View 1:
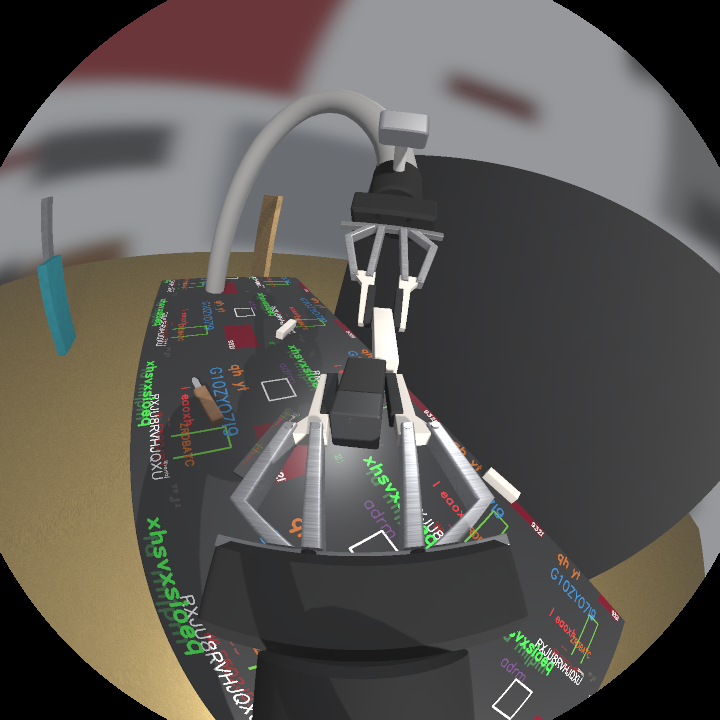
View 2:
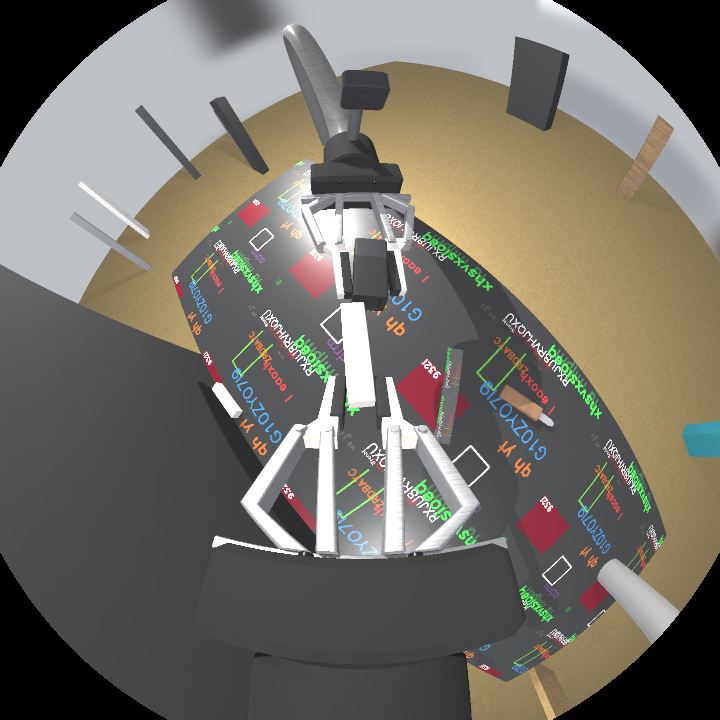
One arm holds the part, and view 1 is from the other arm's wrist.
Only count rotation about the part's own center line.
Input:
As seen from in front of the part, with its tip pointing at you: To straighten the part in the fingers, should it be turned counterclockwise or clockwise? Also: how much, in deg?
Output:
counterclockwise, 0.5 degrees
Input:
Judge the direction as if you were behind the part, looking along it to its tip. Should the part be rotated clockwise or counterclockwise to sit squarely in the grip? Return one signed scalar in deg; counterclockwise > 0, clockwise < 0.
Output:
-0.5
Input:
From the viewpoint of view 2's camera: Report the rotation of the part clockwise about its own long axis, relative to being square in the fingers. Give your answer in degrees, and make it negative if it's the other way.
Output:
-0.5
